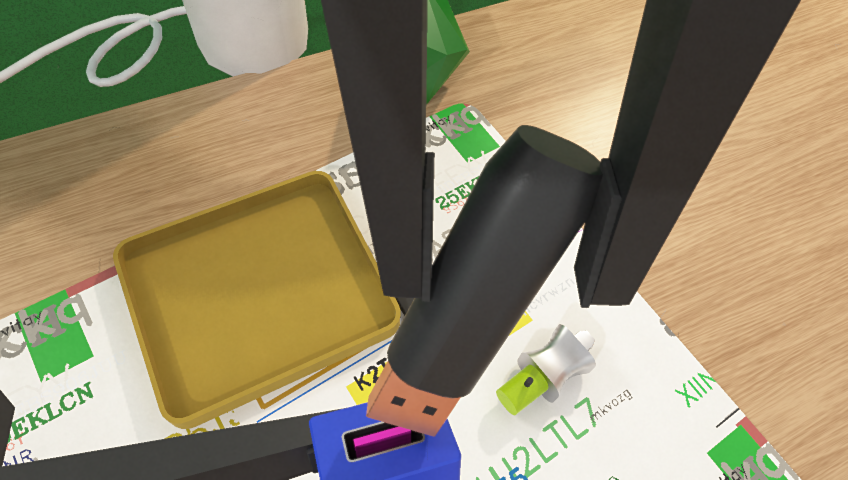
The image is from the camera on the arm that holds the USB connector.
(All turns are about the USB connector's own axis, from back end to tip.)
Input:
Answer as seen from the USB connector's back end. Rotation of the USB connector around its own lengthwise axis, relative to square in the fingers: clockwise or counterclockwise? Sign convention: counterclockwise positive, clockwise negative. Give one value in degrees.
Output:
1.5

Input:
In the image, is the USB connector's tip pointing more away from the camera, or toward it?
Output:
away
